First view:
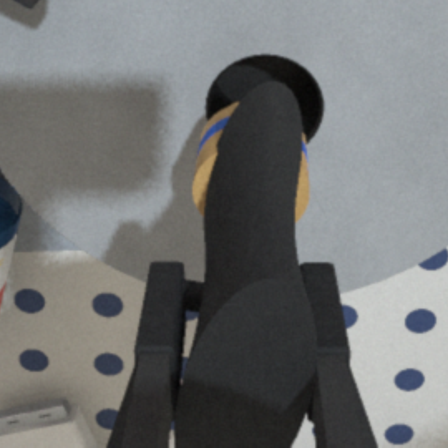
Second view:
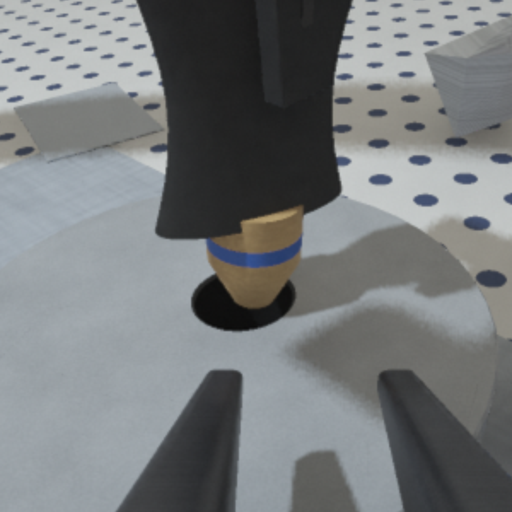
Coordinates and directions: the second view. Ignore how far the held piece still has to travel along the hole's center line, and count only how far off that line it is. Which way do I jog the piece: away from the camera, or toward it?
away
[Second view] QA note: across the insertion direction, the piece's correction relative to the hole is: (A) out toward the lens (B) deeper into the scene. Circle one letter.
B
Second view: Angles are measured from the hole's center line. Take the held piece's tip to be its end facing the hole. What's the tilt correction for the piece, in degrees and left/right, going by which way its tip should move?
6° right
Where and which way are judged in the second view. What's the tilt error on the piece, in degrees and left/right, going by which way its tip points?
6° left
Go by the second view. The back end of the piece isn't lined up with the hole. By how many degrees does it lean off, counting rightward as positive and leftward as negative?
+6°
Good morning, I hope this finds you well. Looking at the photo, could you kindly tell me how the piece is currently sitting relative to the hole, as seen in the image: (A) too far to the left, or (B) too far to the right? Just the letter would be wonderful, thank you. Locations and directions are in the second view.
B
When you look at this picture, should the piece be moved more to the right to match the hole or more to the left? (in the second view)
left
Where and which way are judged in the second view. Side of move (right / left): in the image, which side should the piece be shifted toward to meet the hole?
Left
